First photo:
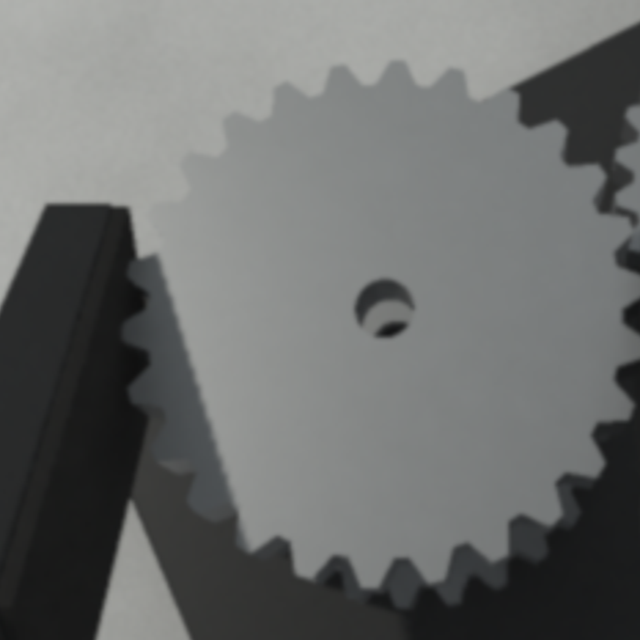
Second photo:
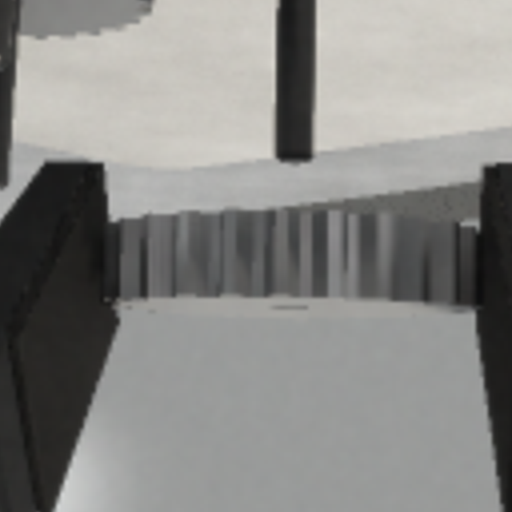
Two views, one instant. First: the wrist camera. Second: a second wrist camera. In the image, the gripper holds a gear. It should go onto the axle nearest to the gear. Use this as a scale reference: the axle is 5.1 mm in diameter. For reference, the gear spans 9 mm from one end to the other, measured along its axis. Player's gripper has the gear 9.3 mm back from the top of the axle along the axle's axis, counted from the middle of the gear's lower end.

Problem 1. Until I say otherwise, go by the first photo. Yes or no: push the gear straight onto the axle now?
Yes. It's lined up and straight, so slide it straight on.
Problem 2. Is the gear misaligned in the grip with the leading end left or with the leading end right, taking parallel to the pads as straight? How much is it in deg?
0°
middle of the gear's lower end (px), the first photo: [390, 328]
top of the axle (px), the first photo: [396, 345]
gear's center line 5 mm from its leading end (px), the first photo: [387, 317]
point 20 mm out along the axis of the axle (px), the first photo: [382, 304]
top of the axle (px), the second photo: [294, 161]
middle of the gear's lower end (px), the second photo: [292, 234]
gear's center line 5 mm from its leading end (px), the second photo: [292, 274]
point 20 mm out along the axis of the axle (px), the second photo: [292, 320]
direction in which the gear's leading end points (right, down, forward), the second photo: [0.00, -0.97, 0.26]
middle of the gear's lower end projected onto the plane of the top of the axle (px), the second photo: [293, 161]
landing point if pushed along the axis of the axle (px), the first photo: [396, 346]
